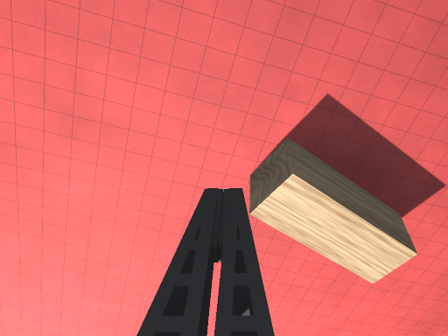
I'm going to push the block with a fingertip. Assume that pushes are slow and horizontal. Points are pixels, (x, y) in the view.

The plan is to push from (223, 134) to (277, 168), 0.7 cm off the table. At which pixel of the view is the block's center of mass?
(332, 213)

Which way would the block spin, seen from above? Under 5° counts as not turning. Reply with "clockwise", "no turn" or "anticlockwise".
no turn
